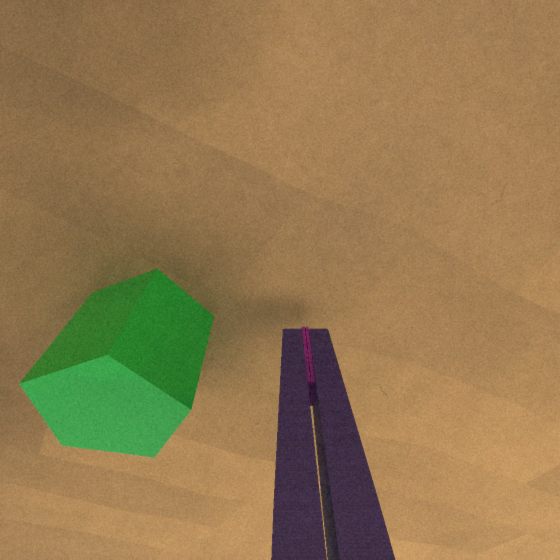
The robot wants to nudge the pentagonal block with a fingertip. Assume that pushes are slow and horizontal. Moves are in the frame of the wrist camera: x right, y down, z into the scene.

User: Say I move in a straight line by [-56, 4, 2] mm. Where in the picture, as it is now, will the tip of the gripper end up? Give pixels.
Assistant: [151, 348]

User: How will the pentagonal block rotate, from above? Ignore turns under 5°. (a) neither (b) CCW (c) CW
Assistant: a
